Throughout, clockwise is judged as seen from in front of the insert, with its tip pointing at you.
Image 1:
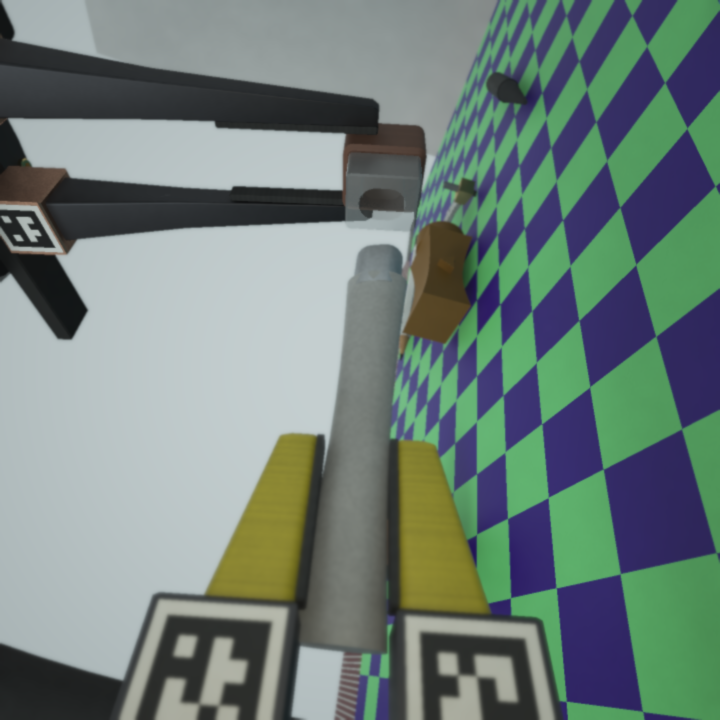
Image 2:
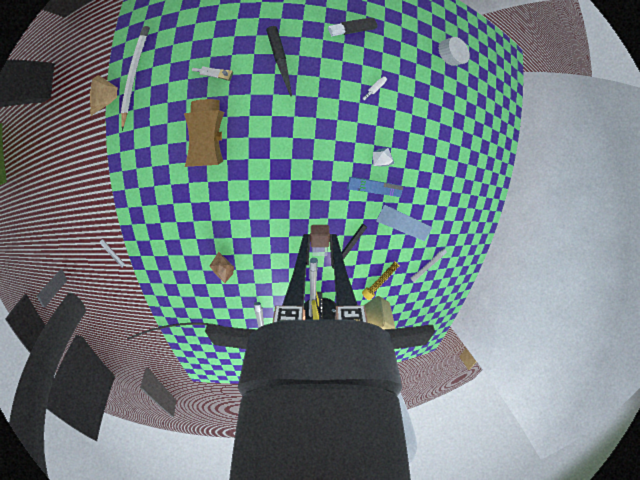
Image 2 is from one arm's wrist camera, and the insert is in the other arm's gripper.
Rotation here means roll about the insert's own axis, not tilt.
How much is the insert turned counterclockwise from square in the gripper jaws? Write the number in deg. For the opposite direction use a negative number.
-12
